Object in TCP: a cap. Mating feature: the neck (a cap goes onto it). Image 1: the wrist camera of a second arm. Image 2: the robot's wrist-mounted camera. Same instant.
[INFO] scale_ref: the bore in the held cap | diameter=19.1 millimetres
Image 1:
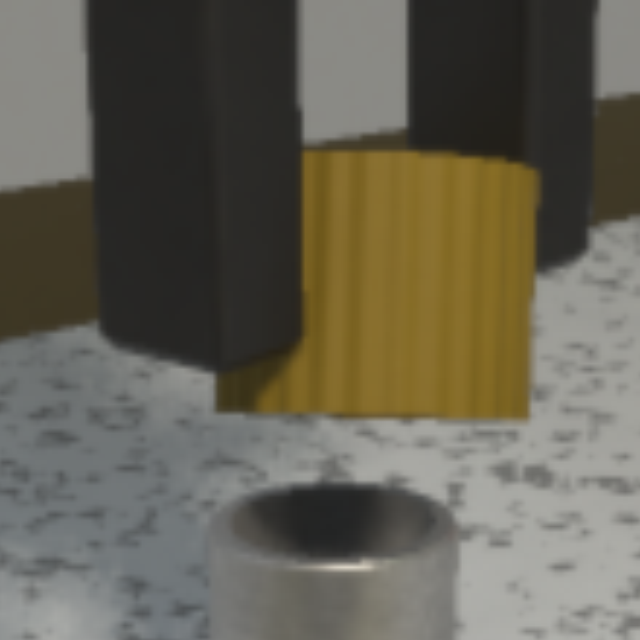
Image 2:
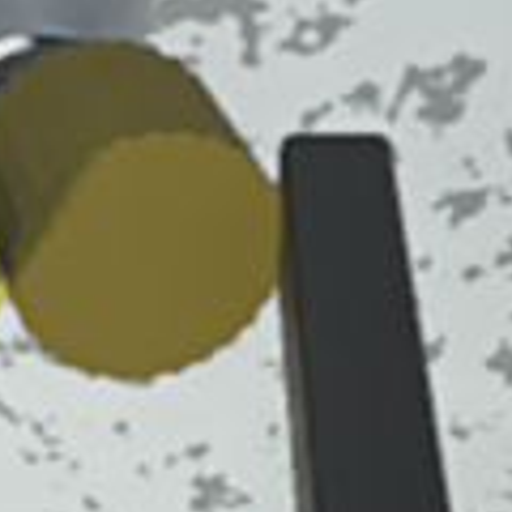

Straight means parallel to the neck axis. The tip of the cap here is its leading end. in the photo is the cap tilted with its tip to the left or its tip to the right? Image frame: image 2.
left
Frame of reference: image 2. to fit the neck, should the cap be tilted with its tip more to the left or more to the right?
right
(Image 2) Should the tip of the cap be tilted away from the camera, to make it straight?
No
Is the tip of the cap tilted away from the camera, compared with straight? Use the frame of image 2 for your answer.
Yes
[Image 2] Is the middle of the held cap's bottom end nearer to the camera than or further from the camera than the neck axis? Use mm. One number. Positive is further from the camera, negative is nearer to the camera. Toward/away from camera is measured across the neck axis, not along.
0
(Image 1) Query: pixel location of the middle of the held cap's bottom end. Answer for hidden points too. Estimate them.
(371, 417)
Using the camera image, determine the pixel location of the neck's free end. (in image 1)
(332, 520)
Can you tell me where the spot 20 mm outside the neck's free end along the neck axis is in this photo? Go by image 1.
(328, 246)
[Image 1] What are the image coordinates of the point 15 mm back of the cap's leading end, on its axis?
(377, 208)
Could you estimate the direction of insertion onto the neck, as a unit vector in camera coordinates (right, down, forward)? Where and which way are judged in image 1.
[0.03, 0.94, 0.33]
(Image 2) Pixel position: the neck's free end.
(45, 114)
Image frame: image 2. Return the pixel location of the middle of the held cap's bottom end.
(96, 159)
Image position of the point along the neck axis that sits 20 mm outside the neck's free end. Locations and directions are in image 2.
(36, 264)
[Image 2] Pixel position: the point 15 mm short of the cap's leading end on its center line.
(142, 244)
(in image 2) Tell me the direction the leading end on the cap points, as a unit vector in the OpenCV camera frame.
[-0.25, -0.50, 0.83]
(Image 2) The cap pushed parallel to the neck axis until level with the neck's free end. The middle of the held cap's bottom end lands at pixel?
(97, 112)
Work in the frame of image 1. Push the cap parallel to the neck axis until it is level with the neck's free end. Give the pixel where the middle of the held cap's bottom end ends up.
(371, 503)
